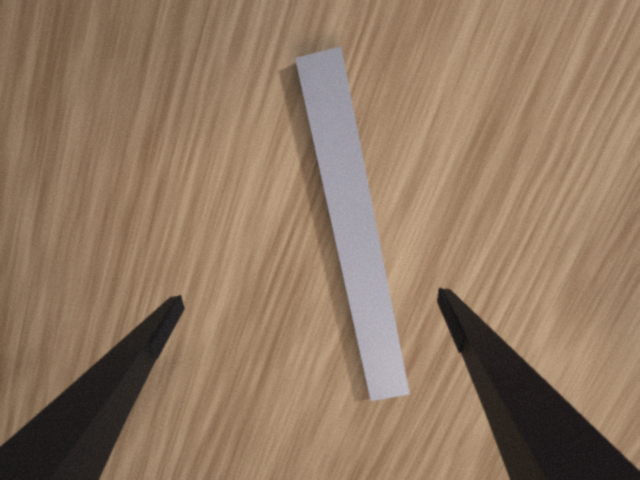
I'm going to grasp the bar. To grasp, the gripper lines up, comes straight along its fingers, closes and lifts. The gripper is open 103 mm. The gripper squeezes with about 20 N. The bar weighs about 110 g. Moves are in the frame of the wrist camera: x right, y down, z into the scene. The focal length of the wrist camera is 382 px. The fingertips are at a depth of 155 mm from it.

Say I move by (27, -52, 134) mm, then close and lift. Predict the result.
It's held firmly, and lifts cleanly.

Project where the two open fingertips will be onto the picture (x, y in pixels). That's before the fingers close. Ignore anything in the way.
(281, 204) and (418, 199)

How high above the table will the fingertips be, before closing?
9 mm

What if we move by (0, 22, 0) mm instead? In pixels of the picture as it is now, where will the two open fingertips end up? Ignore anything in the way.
(183, 355) and (437, 349)

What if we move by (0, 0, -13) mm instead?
(171, 307) and (448, 299)

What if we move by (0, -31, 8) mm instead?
(190, 225) and (431, 217)

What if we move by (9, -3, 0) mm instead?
(205, 293) and (459, 286)

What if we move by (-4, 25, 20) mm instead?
(190, 348) and (414, 342)

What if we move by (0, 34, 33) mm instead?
(207, 360) and (416, 355)

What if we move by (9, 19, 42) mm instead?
(229, 324) and (429, 319)
